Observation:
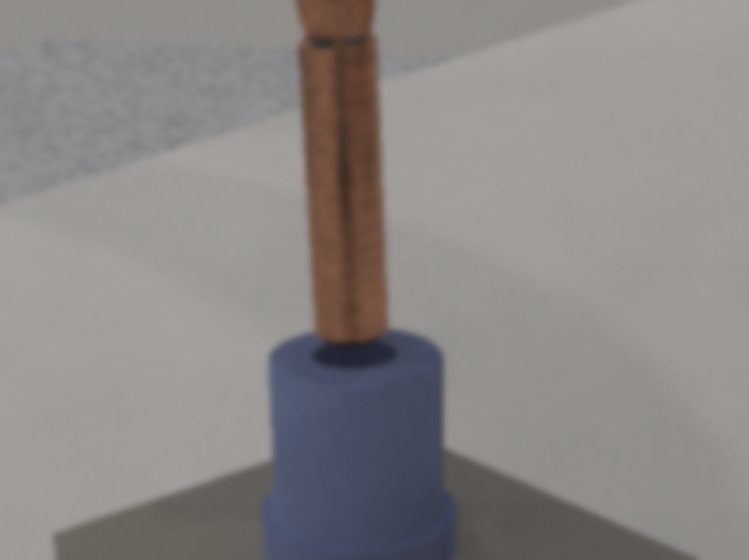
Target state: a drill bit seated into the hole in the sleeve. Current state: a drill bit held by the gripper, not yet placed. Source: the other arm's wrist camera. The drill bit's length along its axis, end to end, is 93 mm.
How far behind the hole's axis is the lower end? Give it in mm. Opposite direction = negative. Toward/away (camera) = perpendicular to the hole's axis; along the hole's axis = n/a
-0.3
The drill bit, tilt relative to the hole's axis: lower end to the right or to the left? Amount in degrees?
1° right
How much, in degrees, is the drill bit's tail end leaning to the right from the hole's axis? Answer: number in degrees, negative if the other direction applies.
-1
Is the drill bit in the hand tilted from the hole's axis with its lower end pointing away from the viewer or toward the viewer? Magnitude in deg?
0°
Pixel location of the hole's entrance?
[354, 354]
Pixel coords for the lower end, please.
[351, 336]
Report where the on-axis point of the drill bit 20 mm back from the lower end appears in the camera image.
[345, 197]
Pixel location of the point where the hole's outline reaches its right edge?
[397, 352]
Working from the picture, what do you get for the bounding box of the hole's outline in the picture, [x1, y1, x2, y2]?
[311, 339, 397, 369]
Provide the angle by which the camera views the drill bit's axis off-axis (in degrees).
70
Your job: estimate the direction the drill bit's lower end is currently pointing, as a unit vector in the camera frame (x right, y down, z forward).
[0.09, 0.92, 0.38]
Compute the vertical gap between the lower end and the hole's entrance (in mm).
2.8
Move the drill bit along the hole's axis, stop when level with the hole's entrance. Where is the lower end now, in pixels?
[352, 354]
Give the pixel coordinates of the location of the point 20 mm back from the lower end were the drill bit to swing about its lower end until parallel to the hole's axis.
[348, 197]
